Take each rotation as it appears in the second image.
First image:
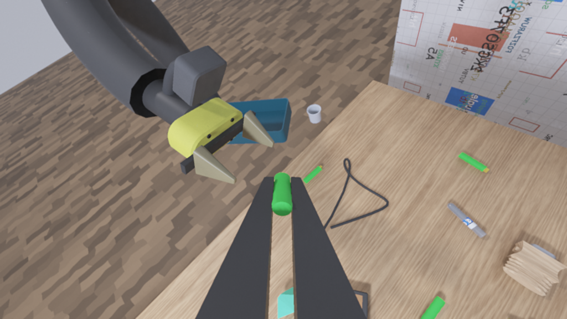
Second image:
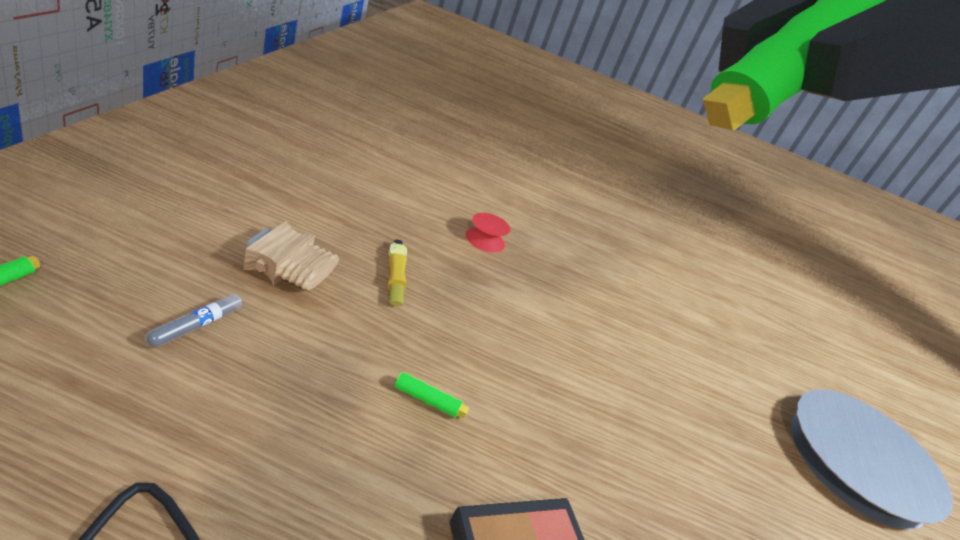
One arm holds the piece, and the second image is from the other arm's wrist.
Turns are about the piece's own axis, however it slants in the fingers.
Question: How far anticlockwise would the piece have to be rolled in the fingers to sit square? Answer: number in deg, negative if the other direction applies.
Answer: -7
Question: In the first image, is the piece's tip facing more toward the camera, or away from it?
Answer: Away
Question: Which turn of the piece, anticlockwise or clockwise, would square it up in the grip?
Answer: Clockwise
